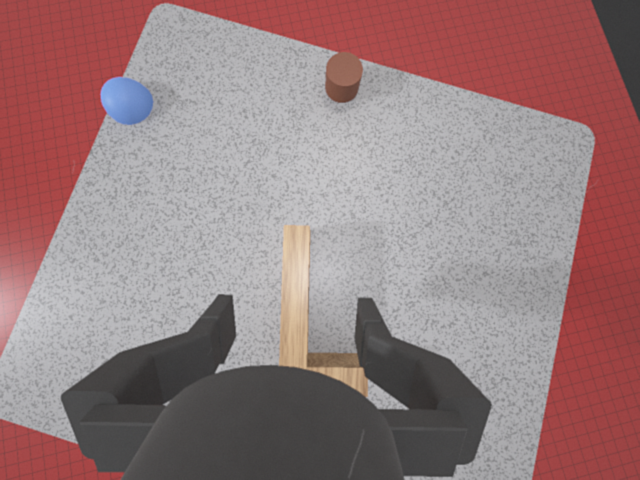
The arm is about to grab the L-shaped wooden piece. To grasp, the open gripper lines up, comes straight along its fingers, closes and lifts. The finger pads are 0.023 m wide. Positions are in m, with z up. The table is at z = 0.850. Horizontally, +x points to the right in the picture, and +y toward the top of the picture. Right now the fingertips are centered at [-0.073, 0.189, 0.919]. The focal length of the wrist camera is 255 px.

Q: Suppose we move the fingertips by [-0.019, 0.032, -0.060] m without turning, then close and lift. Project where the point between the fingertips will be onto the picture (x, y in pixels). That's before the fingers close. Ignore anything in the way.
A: [277, 259]

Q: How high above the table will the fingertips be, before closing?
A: 0.009 m

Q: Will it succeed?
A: Yes

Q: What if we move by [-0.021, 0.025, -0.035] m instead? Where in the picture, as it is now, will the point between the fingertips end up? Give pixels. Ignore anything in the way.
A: [269, 268]

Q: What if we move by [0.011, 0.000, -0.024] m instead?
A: [317, 310]

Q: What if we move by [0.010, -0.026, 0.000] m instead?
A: [315, 370]

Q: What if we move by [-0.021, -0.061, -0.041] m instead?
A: [267, 403]

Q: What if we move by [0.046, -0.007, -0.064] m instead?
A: [361, 310]

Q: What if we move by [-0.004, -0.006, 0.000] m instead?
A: [287, 329]

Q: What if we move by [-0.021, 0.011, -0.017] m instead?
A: [263, 293]

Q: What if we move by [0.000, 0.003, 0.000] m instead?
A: [295, 312]
